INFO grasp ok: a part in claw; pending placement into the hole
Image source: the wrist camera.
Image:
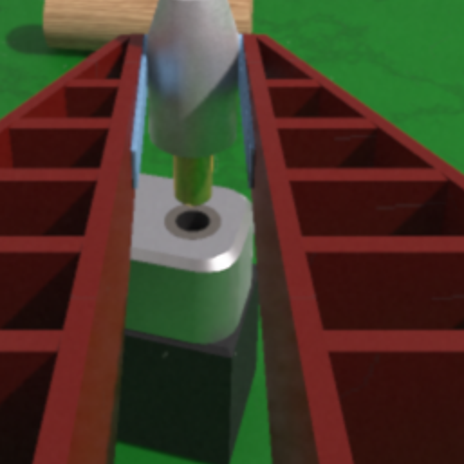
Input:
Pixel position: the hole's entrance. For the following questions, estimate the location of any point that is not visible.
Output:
(192, 221)
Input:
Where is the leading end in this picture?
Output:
(193, 198)
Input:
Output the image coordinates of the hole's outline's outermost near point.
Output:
(192, 232)
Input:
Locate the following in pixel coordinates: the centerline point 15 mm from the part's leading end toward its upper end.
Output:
(193, 108)
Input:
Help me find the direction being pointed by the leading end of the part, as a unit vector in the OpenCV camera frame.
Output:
[0.00, 0.90, 0.44]
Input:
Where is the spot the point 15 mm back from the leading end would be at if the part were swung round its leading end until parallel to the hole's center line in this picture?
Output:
(193, 108)
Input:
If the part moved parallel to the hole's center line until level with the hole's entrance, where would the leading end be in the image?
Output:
(193, 297)
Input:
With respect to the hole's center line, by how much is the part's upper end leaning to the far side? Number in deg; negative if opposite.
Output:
0
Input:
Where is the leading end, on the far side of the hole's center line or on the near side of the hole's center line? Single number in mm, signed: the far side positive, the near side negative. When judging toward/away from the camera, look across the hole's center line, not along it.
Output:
-18
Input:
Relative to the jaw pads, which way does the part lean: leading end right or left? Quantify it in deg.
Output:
0 degrees
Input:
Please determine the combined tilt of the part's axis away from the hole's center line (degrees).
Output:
0
